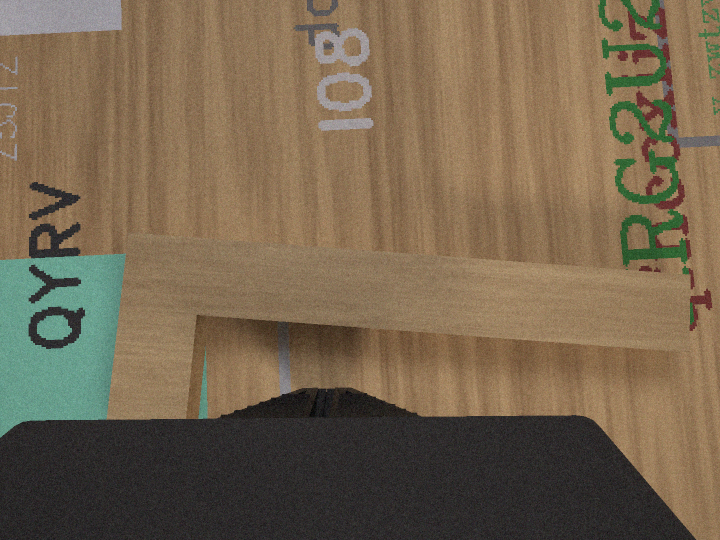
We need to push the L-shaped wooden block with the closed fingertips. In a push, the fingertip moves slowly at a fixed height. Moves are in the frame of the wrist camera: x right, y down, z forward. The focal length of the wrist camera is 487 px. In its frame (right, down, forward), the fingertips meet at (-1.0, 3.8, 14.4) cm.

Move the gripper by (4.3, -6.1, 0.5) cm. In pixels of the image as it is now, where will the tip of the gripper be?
(467, 194)

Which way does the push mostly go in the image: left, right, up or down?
up

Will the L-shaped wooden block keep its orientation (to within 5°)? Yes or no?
No

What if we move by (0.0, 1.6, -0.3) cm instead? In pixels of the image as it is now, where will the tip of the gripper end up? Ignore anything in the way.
(326, 455)

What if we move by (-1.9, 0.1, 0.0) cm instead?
(262, 401)
